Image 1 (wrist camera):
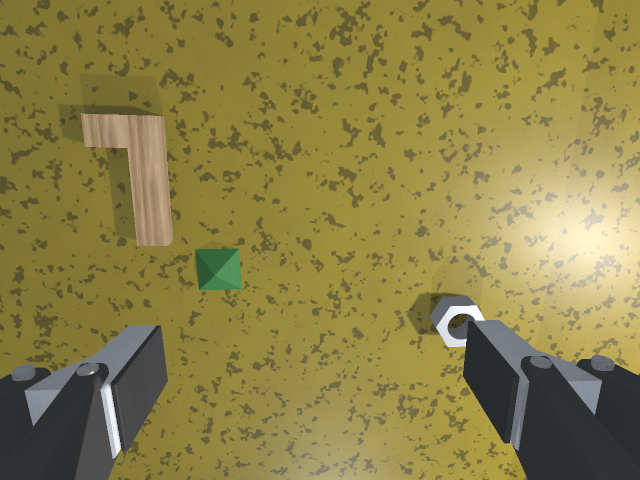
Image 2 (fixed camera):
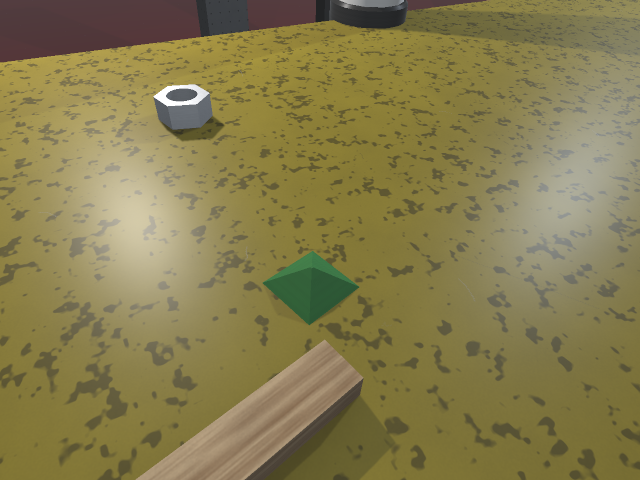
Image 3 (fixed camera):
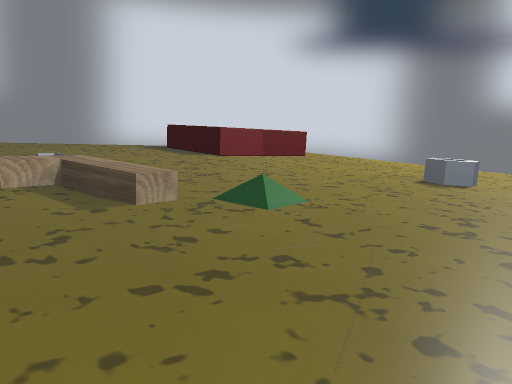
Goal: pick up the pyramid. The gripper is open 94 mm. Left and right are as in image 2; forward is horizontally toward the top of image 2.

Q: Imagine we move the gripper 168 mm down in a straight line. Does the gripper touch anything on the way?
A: Yes.
